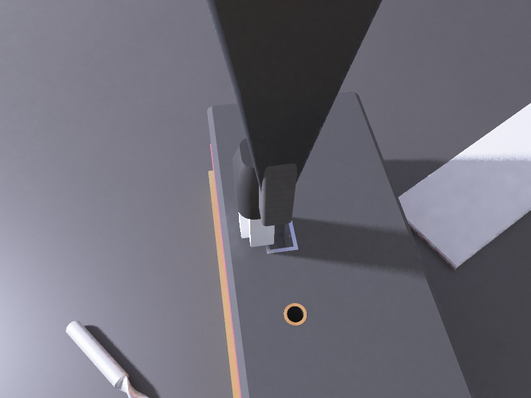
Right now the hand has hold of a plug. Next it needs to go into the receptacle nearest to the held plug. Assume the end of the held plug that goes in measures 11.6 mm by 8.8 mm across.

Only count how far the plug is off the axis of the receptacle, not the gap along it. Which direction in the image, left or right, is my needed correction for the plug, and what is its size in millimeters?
Right, 6 mm

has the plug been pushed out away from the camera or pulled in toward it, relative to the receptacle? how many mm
pulled in toward the camera, 1 mm

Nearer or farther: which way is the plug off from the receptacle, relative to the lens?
Nearer

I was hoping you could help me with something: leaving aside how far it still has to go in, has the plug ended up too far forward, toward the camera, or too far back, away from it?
forward
